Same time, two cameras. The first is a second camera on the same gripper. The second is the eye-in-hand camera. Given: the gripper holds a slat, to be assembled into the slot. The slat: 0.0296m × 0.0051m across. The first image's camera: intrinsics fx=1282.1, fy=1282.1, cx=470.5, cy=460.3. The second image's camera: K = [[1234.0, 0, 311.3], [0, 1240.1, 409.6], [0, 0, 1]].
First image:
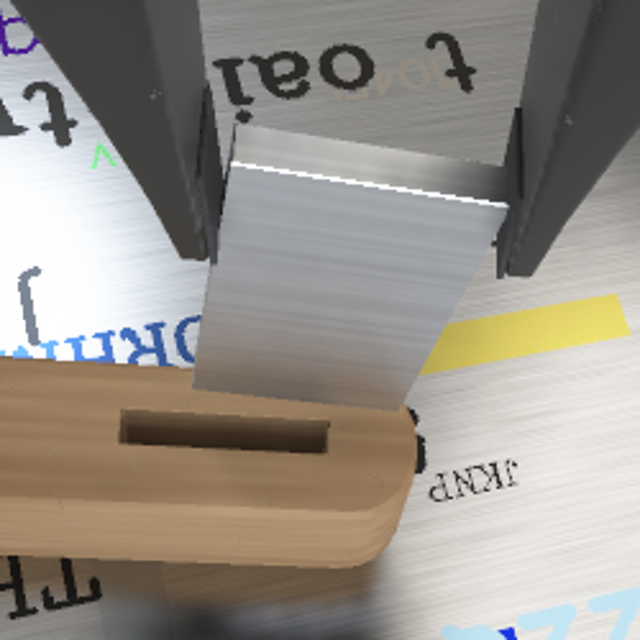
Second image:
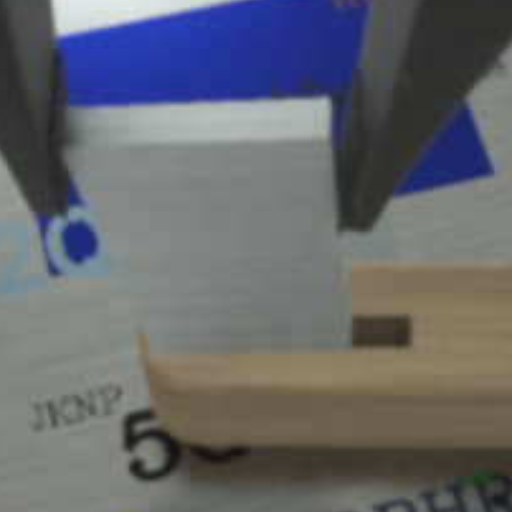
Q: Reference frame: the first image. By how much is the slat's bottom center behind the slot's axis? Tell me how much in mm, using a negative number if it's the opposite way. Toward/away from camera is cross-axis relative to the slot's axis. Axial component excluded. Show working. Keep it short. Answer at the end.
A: The first image: bottom at (297, 385), slot at (225, 431)
The second image: bottom at (253, 338), slot at (317, 330)
Let g be the gap along the axis, d the offset away from the first image's camera, and s the offset to the right in the first image
s ≈ 10.2 mm
In the first image it looks 6.2 mm out along the axis: 0.38 g + 0.92 d - 0.06 s = 6.2
In the second image it looks -2.2 mm out along the axis: 0.42 g - 0.9 d - 0.12 s = -2.2
Solving: g = 7.2 mm, d = 4.4 mm
So: 4.4

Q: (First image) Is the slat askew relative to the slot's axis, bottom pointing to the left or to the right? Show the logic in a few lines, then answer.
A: Bottom at (297, 385)
50 mm back along its center line: (364, 197)
If it were straight, that would be at (314, 193)
The difference has a component of 50.4 px to the right
At about 9.27 px/mm, that's 50.4 / 9.27 = 5.4 mm
Its rear end leans asin(5.4 / 50) = 6° that way, so its bottom points to the left
So: left

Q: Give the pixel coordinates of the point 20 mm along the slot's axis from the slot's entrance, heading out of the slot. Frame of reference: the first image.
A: (222, 373)

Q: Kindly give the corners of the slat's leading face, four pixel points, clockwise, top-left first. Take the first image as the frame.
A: (194, 357), (398, 380), (397, 412), (191, 389)

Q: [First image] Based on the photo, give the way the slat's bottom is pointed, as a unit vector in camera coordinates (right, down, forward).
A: [-0.27, 0.36, 0.90]

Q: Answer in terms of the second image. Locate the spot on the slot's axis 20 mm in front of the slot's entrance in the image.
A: (323, 271)

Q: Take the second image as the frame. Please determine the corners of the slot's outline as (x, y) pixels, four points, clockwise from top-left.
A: (222, 313), (411, 315), (412, 347), (222, 345)

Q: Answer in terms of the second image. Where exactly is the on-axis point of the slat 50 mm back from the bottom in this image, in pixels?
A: (203, 154)

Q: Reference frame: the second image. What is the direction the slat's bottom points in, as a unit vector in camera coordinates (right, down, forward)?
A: [0.07, 0.36, 0.93]

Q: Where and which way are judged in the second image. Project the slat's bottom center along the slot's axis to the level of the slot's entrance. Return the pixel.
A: (253, 357)

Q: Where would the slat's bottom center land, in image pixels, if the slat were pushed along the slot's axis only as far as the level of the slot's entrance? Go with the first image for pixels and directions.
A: (295, 405)

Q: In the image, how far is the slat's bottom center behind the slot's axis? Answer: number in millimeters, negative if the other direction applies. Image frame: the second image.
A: -5.2

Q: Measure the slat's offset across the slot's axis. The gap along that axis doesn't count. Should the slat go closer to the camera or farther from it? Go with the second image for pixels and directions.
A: Farther
